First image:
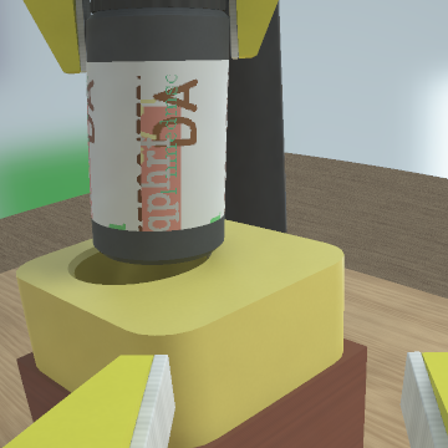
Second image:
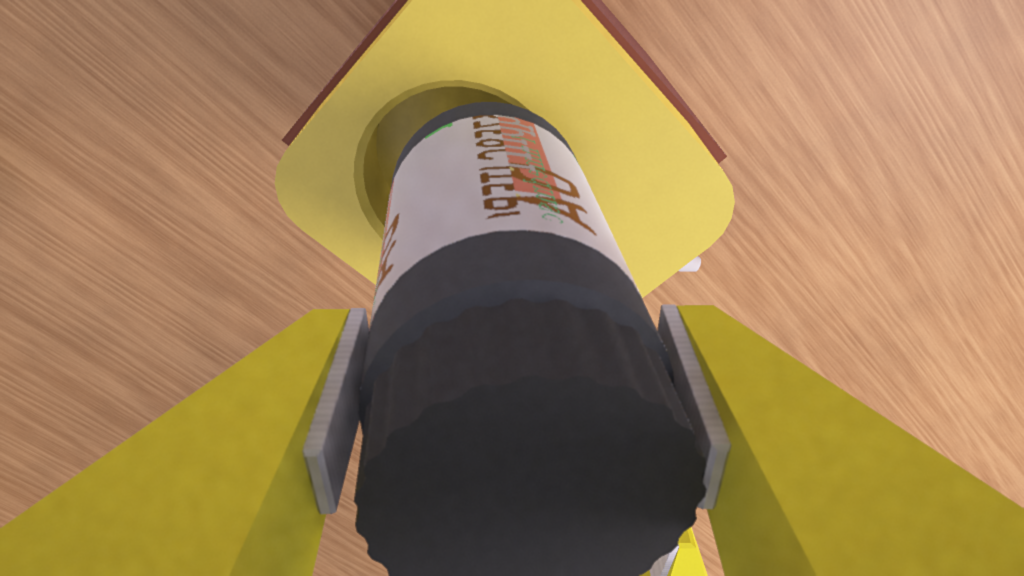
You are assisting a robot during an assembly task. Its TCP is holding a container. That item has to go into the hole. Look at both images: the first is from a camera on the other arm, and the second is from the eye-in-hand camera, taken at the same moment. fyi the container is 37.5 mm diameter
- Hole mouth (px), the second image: (457, 184)
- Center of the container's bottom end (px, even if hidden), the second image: (486, 191)
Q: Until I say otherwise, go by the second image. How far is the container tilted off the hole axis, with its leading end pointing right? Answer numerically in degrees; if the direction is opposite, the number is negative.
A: -4.6
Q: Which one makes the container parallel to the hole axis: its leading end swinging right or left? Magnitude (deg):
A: 4.6 degrees right
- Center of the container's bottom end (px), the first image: (158, 244)
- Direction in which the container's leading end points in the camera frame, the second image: [-0.09, -0.54, 0.84]
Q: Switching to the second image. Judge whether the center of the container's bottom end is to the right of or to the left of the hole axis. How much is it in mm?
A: 6.0 mm right
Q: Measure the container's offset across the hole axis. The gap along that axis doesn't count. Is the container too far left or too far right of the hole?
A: right
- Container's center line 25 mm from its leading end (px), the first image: (157, 158)
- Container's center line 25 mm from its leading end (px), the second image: (496, 253)
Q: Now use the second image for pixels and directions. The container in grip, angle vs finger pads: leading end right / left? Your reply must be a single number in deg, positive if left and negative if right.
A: +4.6
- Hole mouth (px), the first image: (139, 256)
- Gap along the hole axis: 3.3 mm
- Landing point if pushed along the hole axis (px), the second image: (487, 184)
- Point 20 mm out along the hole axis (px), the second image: (451, 230)
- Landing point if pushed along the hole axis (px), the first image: (160, 255)
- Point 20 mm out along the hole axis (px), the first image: (131, 189)
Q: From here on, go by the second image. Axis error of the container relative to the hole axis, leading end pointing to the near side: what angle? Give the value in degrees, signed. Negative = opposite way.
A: -0.7
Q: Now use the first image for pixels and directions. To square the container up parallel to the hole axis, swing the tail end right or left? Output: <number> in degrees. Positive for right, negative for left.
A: -4.6
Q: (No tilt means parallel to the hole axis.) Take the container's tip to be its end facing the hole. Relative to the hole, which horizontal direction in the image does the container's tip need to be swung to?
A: Right
